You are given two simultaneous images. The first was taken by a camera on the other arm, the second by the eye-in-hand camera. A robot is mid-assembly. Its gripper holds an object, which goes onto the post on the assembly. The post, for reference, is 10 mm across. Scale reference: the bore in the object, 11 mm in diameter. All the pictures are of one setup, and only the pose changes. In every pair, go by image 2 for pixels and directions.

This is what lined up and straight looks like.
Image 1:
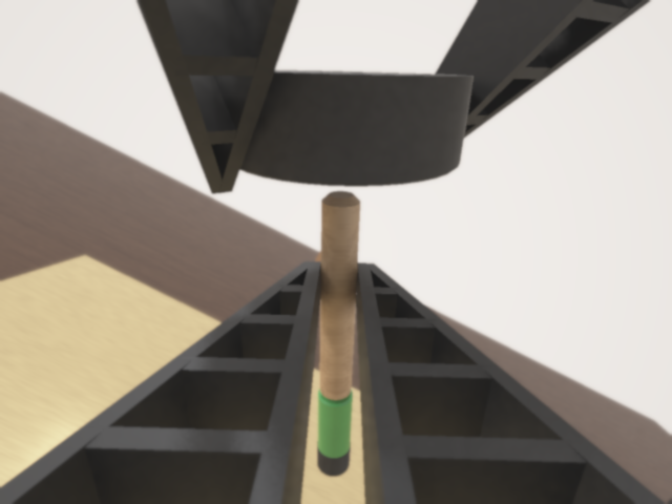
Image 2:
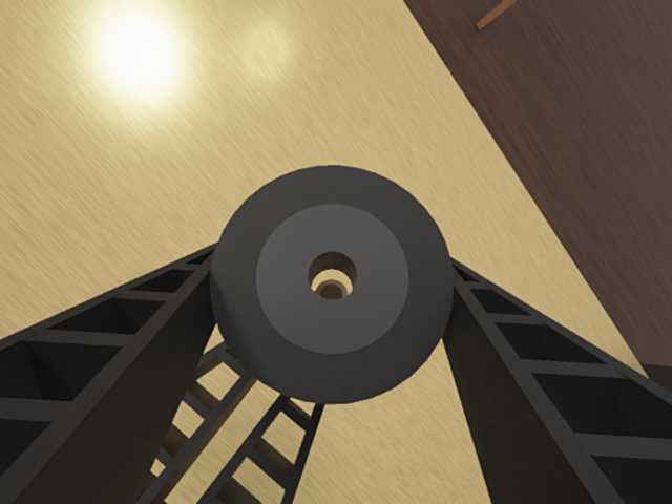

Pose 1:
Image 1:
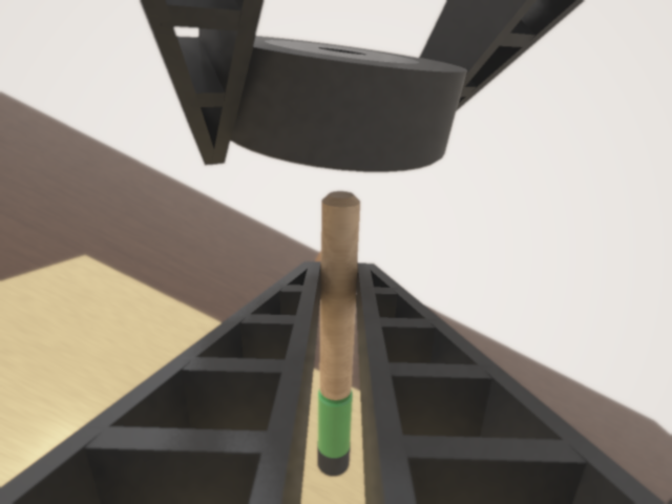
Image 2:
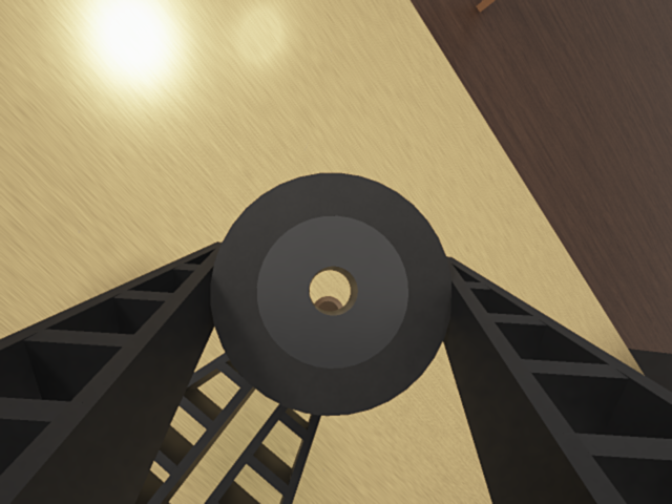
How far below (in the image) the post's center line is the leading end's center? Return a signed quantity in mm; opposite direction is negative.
-5

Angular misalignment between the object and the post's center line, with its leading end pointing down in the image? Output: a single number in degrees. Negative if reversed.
-7.4

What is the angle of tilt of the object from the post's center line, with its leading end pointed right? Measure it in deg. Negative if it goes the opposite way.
-1.5

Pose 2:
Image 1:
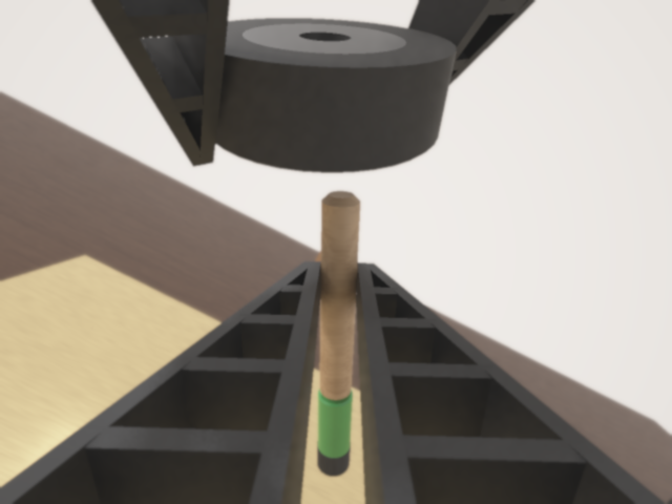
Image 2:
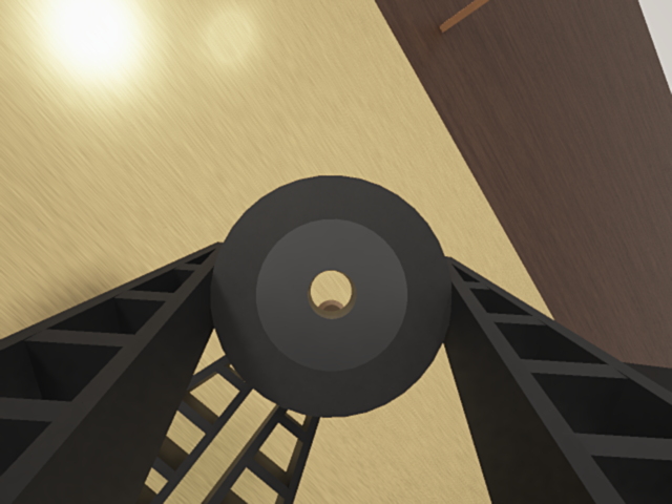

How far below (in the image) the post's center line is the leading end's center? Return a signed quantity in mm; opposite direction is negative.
-5

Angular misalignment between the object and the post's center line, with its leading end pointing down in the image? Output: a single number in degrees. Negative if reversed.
-10.7

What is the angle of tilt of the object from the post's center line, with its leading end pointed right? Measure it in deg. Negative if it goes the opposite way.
6.1
